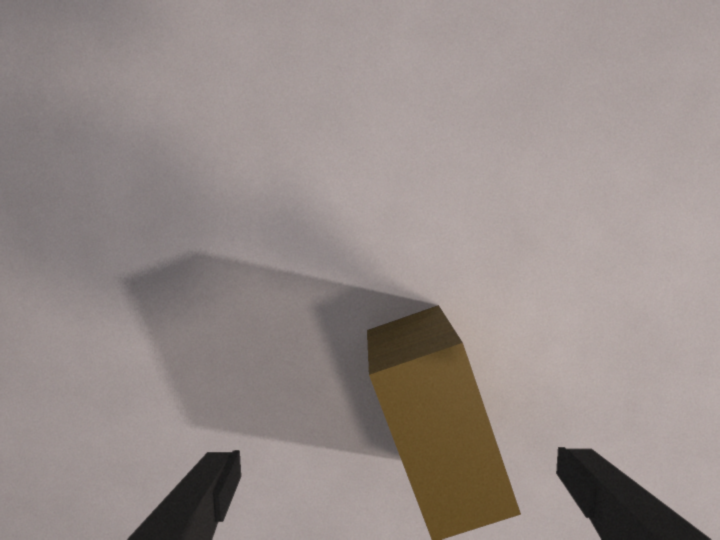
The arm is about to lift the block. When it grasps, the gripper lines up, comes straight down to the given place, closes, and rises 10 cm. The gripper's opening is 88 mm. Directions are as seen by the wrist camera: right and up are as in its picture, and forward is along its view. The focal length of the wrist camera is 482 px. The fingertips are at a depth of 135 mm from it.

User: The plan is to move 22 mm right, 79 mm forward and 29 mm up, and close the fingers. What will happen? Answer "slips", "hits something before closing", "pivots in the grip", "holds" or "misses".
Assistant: slips

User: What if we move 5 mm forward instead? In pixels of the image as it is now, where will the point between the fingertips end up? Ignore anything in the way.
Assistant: [397, 456]

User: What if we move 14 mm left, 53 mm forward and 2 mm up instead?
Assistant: [351, 402]

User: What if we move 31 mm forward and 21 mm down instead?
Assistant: [391, 485]

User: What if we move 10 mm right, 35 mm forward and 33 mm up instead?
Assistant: [417, 328]

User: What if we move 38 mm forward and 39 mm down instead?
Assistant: [389, 526]
